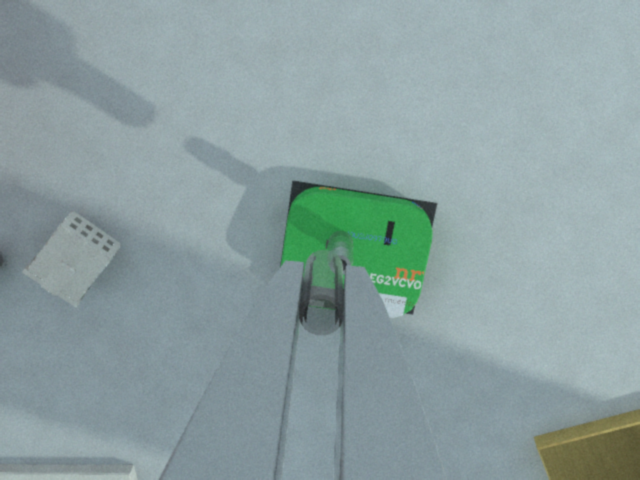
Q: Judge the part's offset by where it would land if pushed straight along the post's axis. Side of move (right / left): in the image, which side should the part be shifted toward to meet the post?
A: Right
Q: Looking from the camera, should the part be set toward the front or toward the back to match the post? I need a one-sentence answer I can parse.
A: It should be set toward the back.
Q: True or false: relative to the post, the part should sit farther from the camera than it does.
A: True
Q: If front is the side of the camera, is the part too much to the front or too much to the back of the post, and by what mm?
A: Too much to the front, 2.1 mm.
